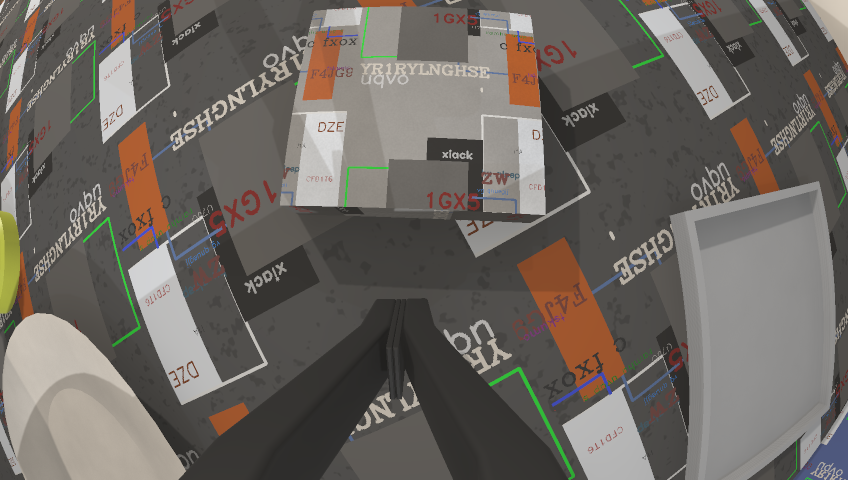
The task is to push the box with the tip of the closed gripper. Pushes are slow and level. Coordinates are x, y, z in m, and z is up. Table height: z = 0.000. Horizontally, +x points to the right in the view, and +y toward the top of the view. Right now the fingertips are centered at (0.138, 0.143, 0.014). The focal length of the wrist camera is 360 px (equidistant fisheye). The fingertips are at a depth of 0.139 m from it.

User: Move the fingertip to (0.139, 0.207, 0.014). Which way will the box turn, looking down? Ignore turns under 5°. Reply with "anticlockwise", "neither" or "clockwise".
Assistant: neither
